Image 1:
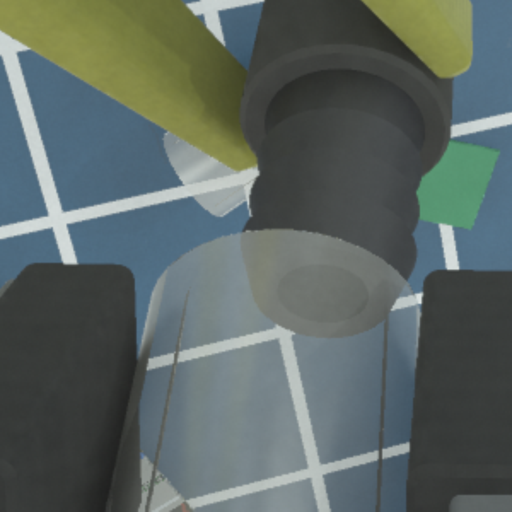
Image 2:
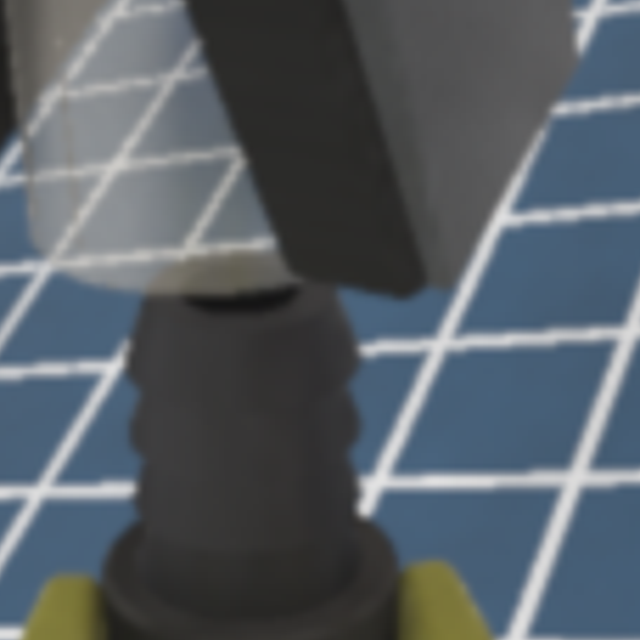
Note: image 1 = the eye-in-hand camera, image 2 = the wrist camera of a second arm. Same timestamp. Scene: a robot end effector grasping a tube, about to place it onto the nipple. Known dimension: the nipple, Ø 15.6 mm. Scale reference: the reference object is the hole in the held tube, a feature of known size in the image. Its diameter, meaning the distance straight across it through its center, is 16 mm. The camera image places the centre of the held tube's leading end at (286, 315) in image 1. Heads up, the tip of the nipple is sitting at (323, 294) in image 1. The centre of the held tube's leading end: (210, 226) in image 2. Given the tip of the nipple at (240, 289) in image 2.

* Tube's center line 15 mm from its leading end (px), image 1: (266, 492)
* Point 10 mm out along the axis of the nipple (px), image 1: (309, 395)
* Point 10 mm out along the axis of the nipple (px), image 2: (234, 136)
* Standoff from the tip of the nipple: 6.7 mm
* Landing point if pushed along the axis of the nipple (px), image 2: (215, 330)
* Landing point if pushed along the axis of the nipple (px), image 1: (297, 248)
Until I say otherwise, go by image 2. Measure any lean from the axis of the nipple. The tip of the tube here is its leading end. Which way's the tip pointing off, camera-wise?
Toward the camera.
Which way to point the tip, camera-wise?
Away from the camera.
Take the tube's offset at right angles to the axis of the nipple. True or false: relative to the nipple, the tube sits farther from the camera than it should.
False
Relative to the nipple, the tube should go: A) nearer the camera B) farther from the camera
B
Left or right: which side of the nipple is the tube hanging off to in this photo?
left
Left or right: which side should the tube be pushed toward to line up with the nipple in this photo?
right
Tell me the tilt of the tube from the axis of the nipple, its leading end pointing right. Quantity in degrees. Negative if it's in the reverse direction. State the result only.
1
